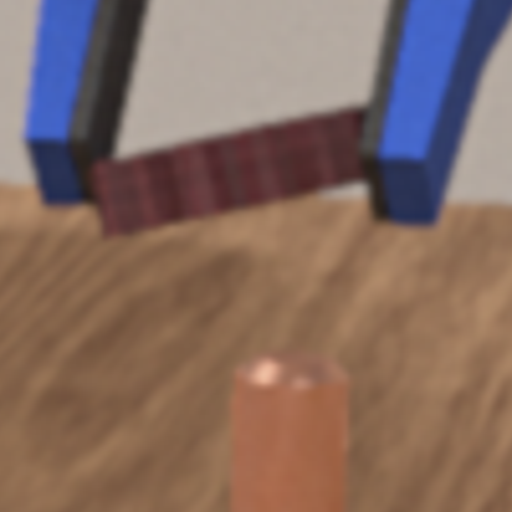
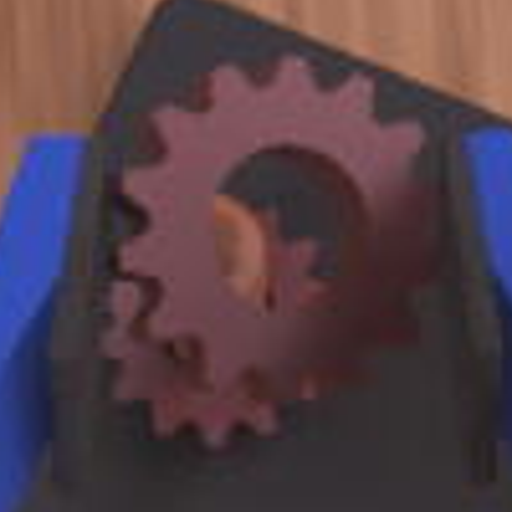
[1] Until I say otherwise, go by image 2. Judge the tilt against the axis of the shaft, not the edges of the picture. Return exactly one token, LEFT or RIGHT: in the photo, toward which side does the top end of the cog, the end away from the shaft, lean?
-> RIGHT
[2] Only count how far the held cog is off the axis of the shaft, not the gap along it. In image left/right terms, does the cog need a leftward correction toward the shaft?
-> Yes
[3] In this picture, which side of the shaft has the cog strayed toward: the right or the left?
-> It has strayed toward the right.
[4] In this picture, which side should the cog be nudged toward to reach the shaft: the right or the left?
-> It should be nudged toward the left.
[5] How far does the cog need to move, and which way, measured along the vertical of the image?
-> 1 mm toward the top
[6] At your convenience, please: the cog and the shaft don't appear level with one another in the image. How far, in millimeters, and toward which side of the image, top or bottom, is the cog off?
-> Toward the bottom, 1 mm
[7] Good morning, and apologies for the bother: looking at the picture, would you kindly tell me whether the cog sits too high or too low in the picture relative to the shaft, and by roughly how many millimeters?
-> Too low, by 1 mm
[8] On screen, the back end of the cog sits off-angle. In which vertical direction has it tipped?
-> Down
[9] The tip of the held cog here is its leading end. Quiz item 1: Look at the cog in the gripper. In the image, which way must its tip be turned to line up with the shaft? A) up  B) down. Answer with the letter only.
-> B
